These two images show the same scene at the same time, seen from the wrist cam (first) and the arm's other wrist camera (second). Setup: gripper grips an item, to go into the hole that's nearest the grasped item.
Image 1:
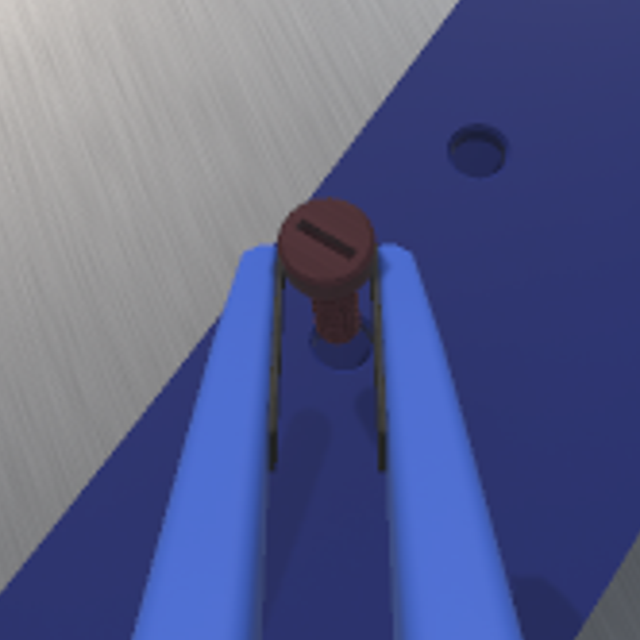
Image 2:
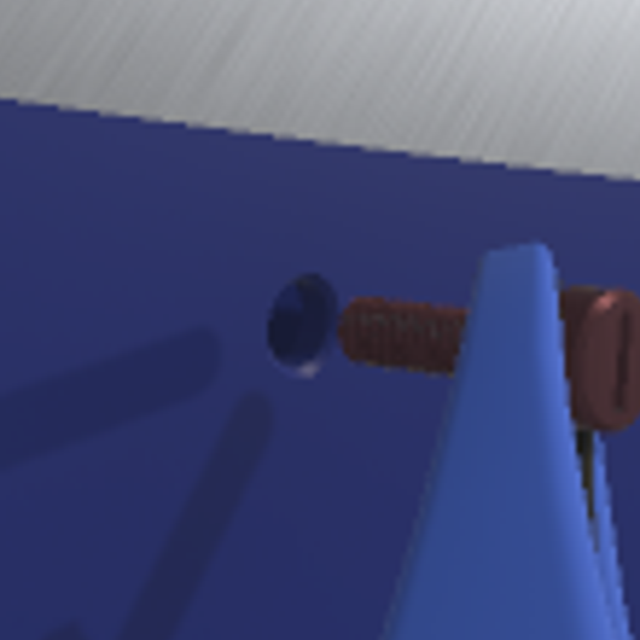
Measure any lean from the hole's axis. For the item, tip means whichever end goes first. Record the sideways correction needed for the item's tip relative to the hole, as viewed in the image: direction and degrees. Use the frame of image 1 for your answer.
Left, 3°
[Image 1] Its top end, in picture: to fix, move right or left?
right
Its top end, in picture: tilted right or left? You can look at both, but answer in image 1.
left
